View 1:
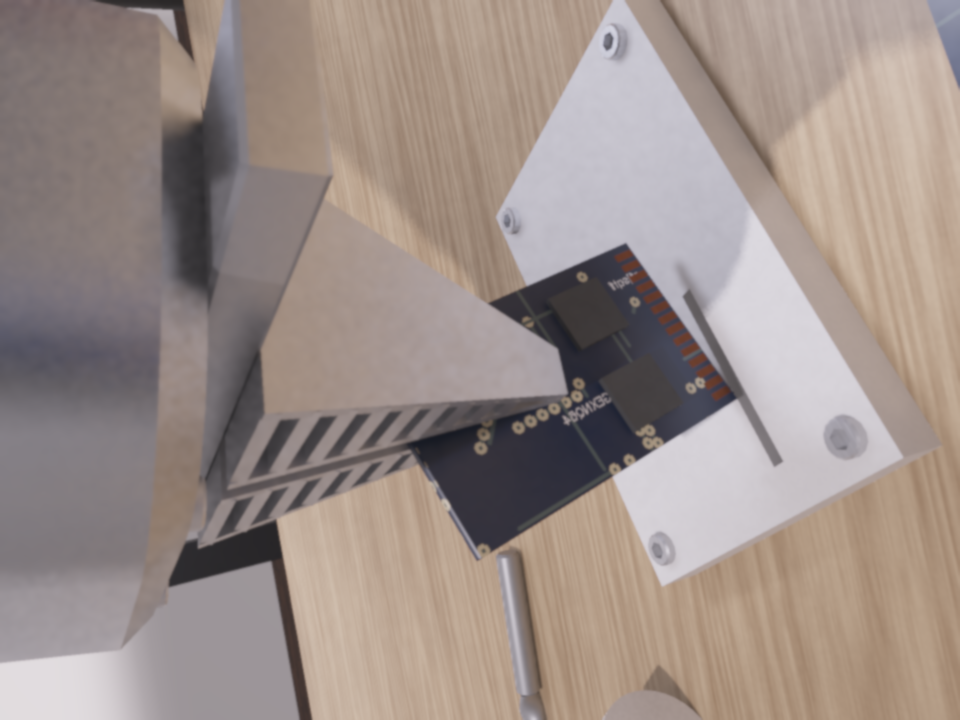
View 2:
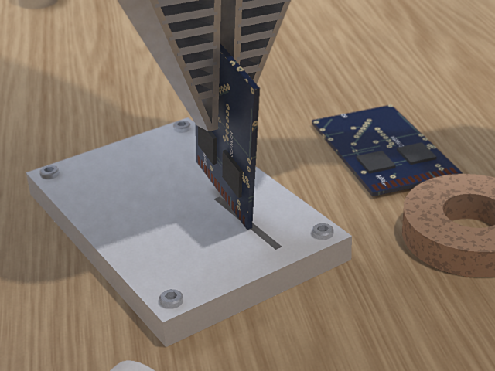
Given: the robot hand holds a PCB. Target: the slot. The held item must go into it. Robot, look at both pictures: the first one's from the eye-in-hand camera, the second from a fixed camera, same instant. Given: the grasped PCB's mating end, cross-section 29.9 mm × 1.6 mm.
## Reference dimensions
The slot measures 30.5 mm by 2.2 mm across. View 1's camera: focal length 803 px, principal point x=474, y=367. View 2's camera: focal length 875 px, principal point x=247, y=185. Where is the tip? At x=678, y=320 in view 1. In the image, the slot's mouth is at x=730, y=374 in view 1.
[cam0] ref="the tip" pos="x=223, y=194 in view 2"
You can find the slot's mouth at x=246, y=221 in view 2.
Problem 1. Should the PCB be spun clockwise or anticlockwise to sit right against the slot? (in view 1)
anticlockwise

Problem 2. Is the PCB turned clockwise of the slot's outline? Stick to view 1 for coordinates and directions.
Yes.

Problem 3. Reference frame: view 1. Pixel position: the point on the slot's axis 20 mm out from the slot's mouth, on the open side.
x=625, y=395

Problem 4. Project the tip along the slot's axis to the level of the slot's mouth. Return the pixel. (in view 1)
x=696, y=317

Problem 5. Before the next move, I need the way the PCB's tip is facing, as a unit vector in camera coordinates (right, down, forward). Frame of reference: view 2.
[-0.03, 0.69, 0.72]

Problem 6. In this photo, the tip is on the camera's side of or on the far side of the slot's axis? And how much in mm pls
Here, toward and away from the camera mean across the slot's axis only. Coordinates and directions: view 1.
4.8 mm to the far side

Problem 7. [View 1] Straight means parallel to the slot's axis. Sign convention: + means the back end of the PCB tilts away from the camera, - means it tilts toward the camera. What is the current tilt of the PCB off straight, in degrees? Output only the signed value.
-2

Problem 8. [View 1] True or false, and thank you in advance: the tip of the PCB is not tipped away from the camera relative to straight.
False

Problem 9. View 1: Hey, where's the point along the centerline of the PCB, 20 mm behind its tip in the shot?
x=585, y=369

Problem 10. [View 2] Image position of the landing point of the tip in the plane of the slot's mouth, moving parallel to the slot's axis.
x=223, y=205

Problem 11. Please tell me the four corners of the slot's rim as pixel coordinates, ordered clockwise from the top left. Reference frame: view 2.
x=213, y=198, x=220, y=196, x=282, y=246, x=275, y=249

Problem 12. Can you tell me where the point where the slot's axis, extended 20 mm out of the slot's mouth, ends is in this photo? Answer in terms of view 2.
x=243, y=159
